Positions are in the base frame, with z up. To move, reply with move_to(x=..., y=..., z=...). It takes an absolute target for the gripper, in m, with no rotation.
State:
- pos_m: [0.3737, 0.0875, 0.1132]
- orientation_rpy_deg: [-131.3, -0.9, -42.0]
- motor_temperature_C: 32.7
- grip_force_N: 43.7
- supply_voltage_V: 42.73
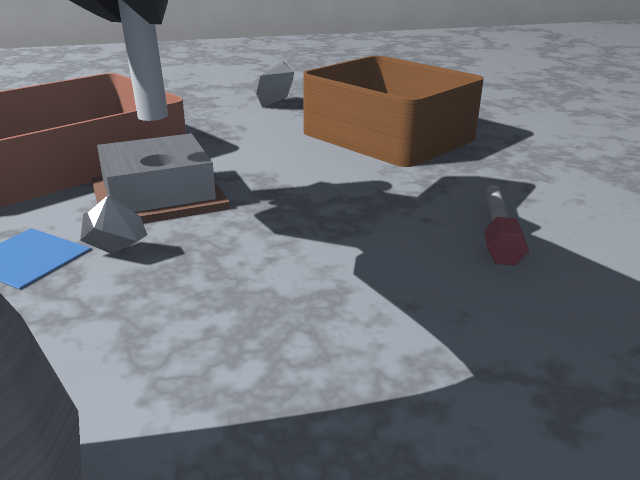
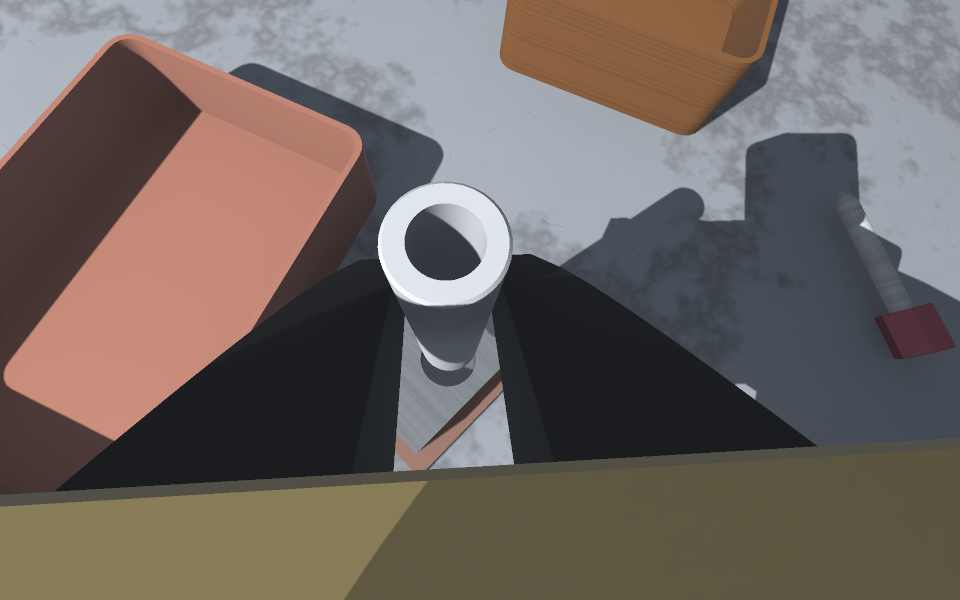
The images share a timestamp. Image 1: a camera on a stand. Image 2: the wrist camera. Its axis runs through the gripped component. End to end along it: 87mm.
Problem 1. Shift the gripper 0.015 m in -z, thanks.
move_to(x=0.3737, y=0.0875, z=0.0982)
